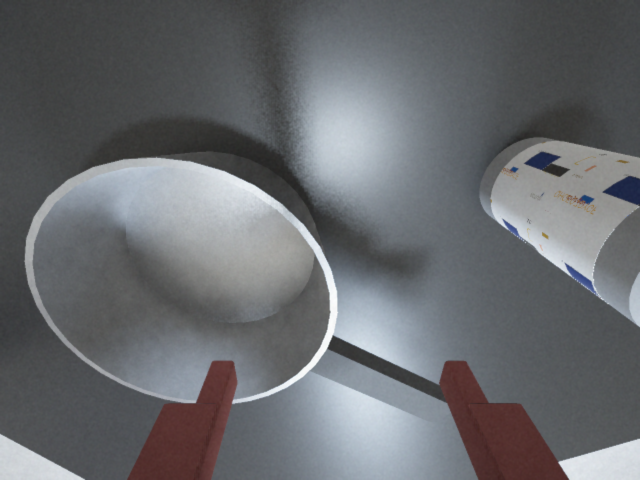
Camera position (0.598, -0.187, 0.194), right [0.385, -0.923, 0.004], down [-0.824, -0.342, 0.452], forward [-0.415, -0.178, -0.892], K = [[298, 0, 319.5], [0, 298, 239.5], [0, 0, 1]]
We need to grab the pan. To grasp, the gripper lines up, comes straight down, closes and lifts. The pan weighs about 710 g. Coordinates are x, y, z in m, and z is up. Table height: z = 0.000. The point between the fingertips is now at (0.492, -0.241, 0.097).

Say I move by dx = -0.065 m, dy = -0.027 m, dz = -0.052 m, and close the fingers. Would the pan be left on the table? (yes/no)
yes

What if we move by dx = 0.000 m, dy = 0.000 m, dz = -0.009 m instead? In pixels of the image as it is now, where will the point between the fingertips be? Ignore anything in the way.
(337, 356)

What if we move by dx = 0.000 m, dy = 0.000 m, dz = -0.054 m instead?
(333, 299)
